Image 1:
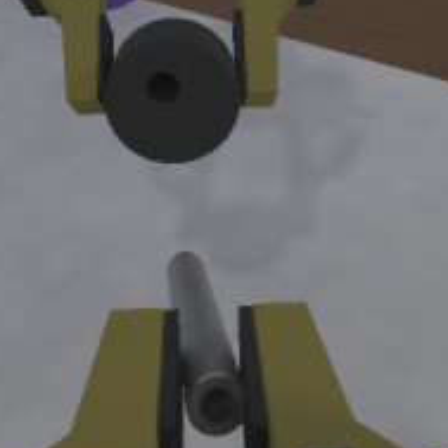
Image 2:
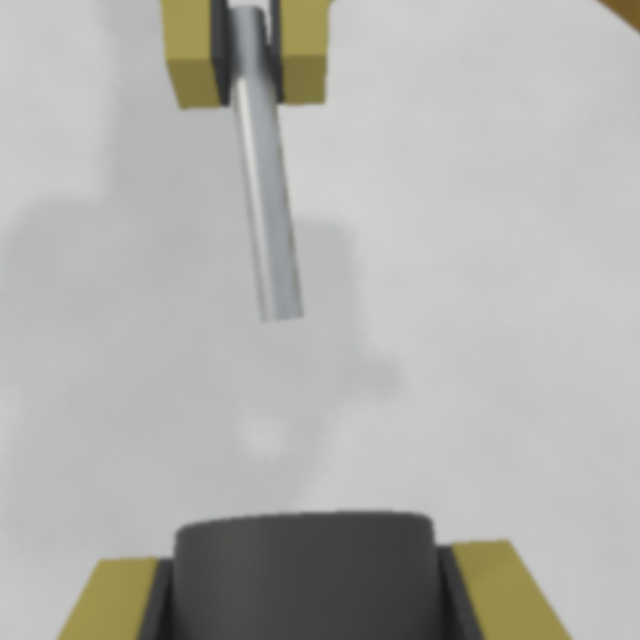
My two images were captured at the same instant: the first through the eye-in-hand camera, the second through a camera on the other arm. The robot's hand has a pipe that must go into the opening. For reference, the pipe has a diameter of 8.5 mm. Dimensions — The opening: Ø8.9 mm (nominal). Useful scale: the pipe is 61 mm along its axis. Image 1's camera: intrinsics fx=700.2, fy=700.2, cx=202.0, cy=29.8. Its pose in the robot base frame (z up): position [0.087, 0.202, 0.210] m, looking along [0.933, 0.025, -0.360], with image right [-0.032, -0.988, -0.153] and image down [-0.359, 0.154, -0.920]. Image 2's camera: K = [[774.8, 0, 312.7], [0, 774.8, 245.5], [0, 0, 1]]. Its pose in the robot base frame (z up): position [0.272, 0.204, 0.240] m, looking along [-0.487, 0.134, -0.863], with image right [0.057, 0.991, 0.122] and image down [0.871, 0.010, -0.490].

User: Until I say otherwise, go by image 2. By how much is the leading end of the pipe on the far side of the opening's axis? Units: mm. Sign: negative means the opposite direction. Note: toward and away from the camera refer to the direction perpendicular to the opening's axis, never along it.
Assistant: 29
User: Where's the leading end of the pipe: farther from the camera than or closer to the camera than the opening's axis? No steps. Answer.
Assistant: farther
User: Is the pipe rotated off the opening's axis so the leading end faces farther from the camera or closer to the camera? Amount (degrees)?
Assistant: farther, 18°
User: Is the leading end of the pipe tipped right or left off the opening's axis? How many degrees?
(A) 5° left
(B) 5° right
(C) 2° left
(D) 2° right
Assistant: B
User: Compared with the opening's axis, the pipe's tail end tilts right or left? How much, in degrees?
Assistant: left, 5°
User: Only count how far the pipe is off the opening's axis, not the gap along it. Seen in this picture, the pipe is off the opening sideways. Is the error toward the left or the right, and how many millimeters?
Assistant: Toward the left, 5 mm
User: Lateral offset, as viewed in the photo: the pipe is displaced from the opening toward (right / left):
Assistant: Left
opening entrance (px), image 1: (162, 88)
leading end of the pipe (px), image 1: (185, 270)
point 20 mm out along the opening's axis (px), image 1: (159, 118)
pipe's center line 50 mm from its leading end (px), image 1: (209, 369)
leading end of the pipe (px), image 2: (282, 320)
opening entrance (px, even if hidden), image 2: (321, 520)
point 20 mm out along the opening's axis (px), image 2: (314, 376)
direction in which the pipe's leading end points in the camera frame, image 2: [0.13, 0.99, -0.10]
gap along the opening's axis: 39 mm
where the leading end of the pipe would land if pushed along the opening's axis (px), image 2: (289, 535)
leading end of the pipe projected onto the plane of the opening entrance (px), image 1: (186, 186)
